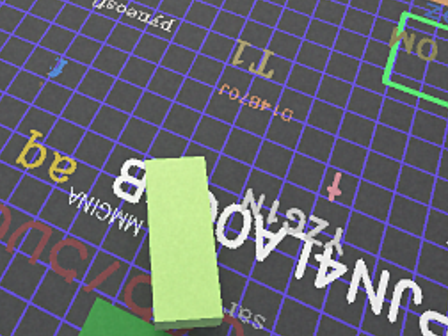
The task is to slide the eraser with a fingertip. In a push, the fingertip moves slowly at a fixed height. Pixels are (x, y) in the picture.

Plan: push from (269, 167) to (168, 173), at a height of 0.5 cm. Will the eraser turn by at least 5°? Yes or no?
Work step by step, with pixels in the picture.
In the picture, it goes mostly left.
The center of mass is at (180, 238).
The push's line passes above the center of mass.
Pushing left, above the center of mass, turns it counterclockwise.
Answer: Yes
